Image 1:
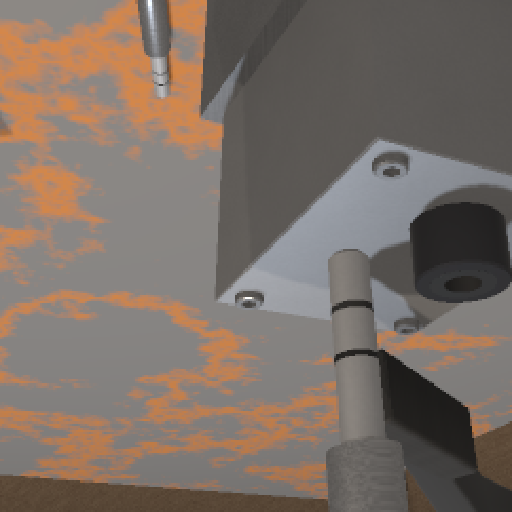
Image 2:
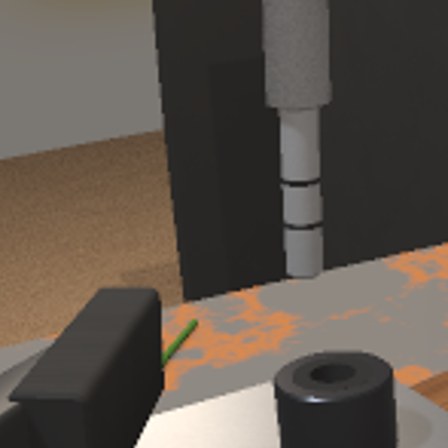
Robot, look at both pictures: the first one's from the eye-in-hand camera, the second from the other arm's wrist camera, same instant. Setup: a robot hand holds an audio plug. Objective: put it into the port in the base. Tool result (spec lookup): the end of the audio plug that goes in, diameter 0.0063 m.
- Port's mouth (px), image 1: (463, 284)
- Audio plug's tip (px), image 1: (348, 254)
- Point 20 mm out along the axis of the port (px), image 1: (474, 392)
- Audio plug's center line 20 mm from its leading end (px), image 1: (358, 380)
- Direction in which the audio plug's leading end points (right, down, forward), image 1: [-0.11, -0.84, 0.53]
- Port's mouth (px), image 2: (333, 373)
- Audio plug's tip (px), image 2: (305, 275)
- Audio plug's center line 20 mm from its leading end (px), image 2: (300, 161)
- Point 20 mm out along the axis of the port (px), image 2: (321, 242)
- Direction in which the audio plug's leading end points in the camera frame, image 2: [-0.01, 0.93, 0.38]
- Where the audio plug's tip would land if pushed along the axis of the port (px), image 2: (307, 302)
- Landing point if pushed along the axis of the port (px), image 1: (347, 226)
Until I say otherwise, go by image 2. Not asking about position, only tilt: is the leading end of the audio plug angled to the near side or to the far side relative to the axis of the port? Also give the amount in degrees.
1° to the far side
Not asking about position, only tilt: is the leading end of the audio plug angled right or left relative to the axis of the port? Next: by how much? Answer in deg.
2° left
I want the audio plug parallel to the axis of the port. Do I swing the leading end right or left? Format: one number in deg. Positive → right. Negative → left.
2
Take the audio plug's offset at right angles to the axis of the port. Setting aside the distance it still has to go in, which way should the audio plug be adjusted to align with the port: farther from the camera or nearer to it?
Nearer
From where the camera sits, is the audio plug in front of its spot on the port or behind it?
behind
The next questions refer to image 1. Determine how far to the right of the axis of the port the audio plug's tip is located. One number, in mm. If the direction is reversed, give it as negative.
-18.8
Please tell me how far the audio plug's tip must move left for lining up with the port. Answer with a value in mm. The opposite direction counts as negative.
-18.8
